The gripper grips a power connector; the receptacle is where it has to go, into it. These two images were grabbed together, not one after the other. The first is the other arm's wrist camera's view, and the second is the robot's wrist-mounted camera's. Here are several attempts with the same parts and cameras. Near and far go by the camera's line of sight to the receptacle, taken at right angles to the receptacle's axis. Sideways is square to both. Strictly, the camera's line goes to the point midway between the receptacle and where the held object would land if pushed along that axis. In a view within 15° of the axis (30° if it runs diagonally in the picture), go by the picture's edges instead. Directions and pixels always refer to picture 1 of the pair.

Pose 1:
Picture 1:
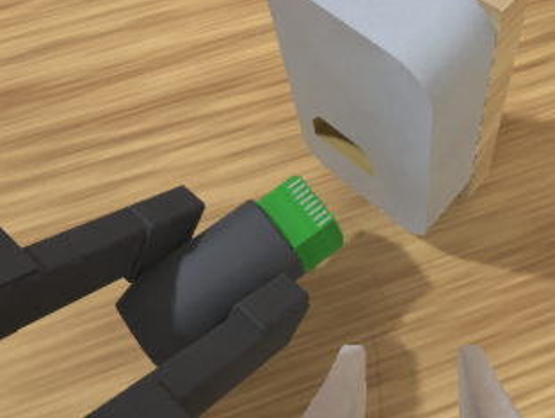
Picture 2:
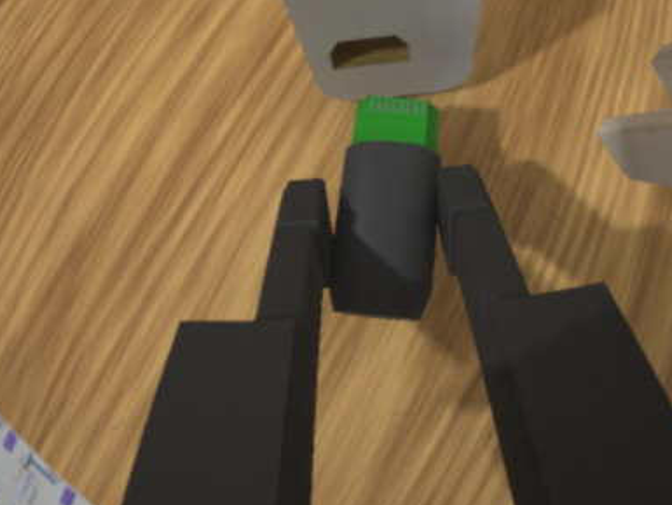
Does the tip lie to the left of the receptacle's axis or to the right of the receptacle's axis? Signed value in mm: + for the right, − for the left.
6
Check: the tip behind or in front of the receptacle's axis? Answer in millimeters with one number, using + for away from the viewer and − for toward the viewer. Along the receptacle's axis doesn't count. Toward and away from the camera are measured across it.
1
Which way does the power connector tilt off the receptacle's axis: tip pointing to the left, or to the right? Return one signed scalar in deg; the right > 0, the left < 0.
10.3
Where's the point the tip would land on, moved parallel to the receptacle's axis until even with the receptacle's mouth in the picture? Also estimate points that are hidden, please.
(359, 162)
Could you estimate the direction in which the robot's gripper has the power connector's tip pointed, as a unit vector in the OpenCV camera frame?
[0.77, -0.55, 0.33]

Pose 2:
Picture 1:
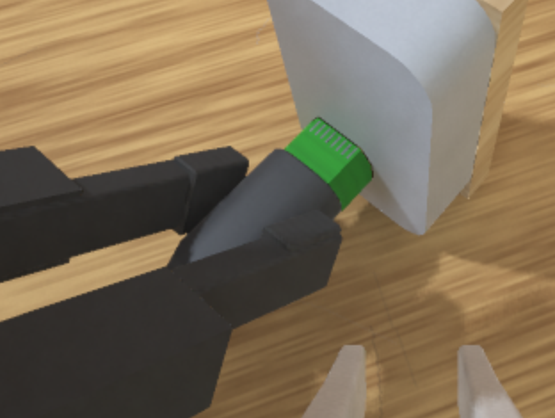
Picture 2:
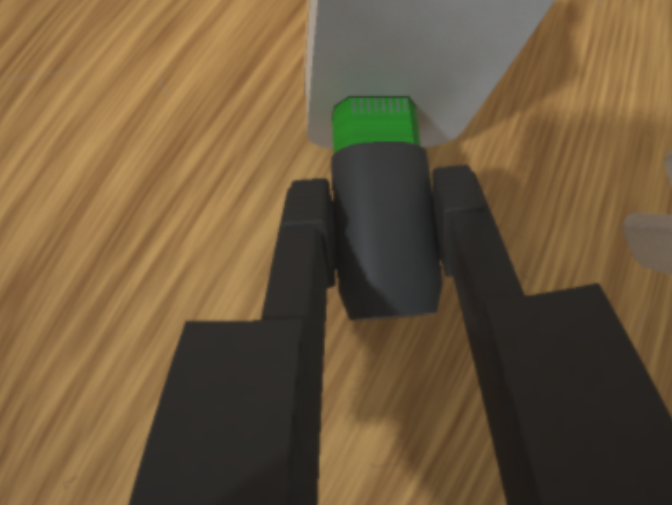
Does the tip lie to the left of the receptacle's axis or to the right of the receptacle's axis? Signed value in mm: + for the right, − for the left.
0
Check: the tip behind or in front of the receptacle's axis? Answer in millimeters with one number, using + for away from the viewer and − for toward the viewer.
0
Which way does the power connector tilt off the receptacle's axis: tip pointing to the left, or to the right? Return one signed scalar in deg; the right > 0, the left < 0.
0.0
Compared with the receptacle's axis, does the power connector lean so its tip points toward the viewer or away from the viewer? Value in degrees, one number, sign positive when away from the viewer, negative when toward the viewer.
-0.1
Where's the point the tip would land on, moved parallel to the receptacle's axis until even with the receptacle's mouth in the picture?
(342, 144)
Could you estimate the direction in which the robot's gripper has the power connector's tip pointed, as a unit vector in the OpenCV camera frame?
[0.64, -0.67, 0.38]
